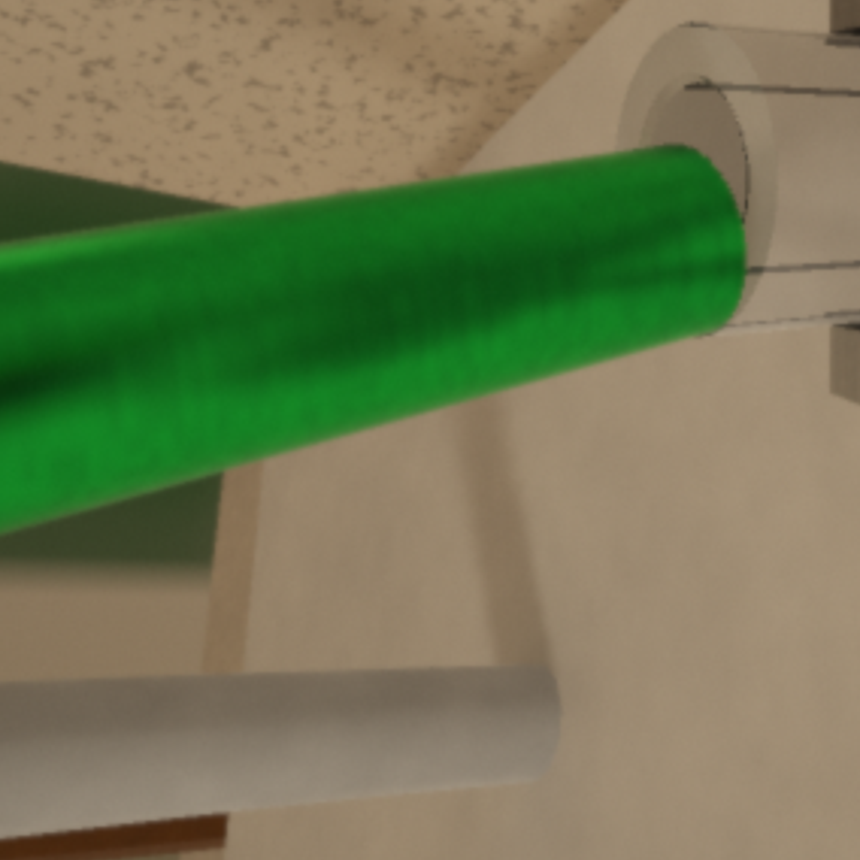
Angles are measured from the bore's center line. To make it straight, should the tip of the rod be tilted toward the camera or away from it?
The tip should be tilted 5° toward the camera.
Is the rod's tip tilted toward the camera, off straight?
No.
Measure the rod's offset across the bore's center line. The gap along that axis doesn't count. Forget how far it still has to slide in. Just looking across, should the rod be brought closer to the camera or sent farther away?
farther away
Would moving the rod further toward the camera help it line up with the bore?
No
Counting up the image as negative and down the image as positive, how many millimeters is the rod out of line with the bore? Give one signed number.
+3.8 mm
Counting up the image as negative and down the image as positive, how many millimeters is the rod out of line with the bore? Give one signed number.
+3.8 mm
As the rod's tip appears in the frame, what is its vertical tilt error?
Tip tilted up
